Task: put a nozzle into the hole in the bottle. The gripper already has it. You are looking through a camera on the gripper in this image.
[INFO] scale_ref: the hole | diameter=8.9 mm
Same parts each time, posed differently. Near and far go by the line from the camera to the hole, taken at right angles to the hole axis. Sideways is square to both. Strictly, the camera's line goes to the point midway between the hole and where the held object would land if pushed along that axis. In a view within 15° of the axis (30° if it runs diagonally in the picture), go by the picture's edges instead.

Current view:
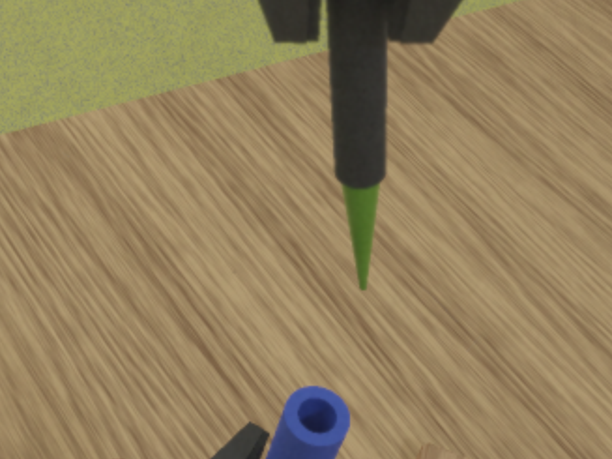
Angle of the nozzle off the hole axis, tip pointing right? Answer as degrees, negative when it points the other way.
+14
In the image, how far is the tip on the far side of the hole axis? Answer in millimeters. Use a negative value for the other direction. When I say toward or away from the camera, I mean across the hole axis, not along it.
+1.5
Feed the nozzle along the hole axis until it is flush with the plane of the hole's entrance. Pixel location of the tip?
(314, 407)
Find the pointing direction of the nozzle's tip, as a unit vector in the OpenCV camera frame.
[0.08, 0.68, 0.73]

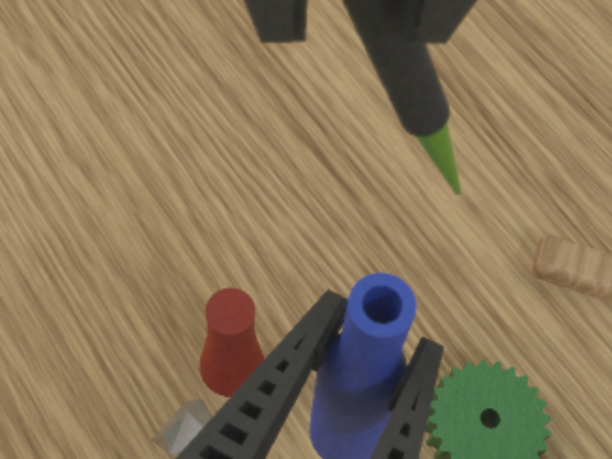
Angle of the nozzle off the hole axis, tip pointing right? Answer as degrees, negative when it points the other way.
+18
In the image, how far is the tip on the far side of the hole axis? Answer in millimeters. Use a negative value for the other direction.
+16.6
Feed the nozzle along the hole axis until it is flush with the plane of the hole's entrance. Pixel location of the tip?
(436, 249)
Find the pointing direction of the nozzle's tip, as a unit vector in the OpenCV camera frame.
[0.33, 0.41, 0.85]

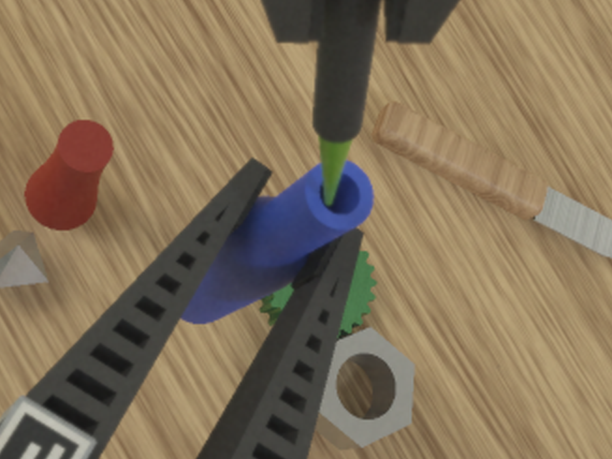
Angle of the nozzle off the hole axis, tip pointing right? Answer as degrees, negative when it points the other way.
+18
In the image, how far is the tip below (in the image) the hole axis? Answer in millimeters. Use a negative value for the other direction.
+2.2
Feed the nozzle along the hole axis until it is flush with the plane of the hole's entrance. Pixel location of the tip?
(327, 203)
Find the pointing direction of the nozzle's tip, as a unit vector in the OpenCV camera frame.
[-0.01, 0.44, 0.90]

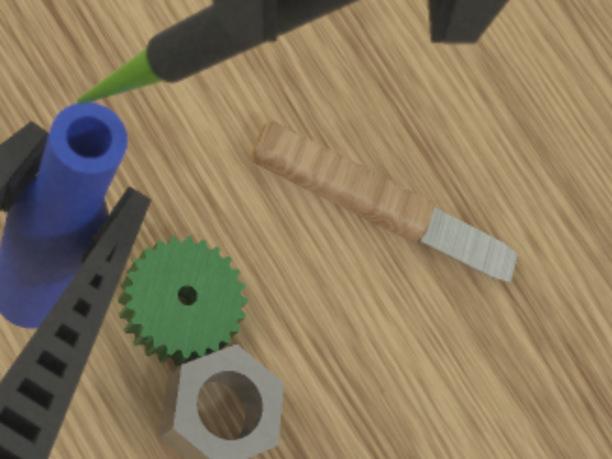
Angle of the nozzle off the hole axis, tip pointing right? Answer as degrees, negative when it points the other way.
-22
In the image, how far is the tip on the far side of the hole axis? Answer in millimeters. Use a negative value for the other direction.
+4.9
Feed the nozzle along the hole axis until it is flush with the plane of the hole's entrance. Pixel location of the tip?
(77, 109)
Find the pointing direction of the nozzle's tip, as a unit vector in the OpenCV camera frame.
[-0.63, 0.15, 0.76]

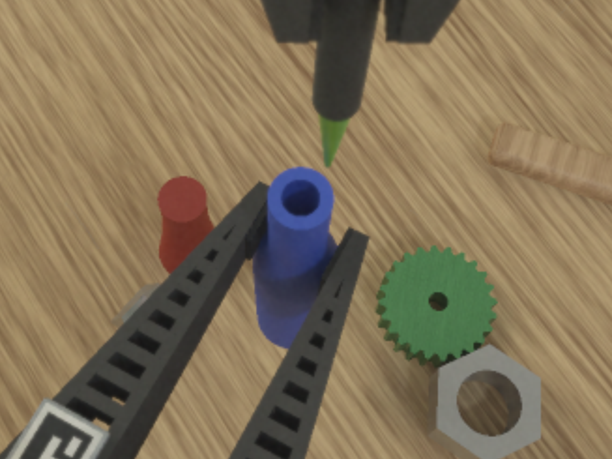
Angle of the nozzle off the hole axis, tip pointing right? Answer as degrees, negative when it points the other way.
0
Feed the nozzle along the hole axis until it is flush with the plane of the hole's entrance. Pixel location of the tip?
(323, 198)
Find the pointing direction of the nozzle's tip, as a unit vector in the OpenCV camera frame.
[-0.01, 0.33, 0.94]

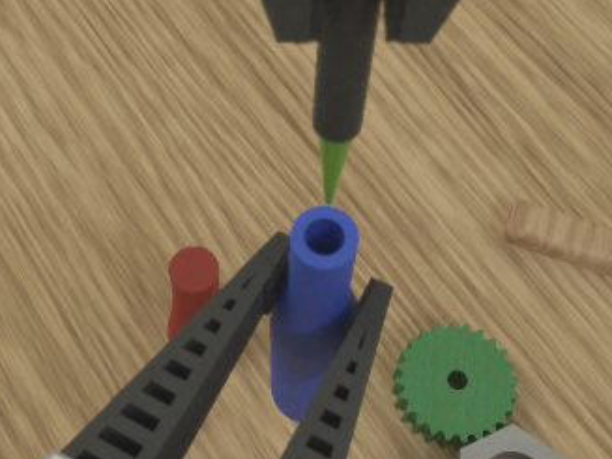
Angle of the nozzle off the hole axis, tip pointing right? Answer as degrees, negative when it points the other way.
0
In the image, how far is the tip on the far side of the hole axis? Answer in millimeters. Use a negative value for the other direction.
0.0
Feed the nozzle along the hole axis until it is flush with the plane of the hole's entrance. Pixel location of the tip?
(324, 236)
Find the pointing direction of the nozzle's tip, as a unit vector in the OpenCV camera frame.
[-0.01, 0.44, 0.90]

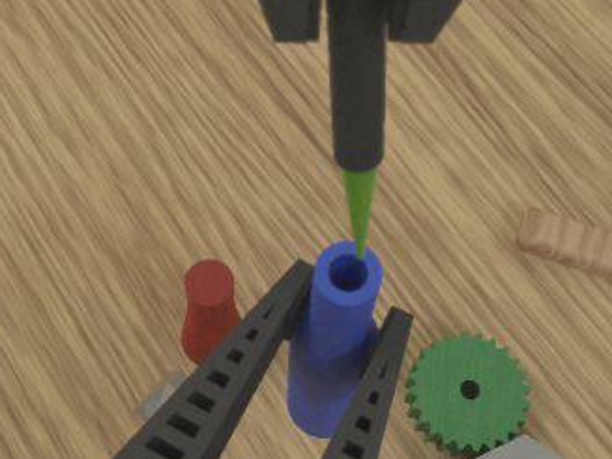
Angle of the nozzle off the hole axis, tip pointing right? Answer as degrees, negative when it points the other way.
+7
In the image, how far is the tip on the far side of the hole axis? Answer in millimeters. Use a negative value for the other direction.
-4.9
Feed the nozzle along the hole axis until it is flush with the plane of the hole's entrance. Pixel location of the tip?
(351, 295)
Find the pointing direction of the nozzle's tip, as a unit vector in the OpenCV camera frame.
[0.07, 0.60, 0.80]

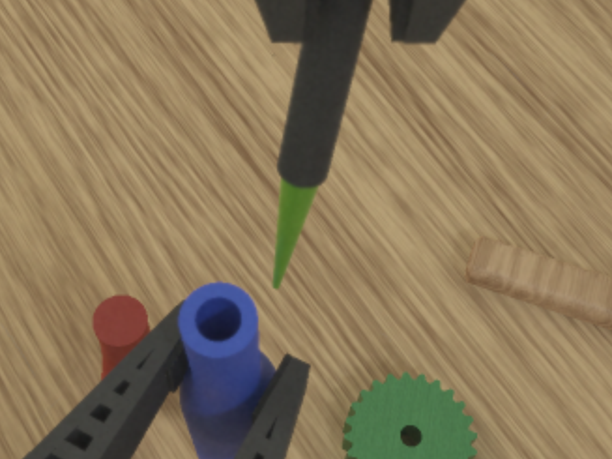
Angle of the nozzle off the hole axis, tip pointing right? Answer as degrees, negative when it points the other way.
-9
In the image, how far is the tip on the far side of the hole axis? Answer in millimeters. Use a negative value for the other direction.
+4.6
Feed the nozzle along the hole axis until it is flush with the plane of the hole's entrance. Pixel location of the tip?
(275, 291)
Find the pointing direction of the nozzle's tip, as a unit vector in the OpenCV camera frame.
[-0.15, 0.68, 0.72]
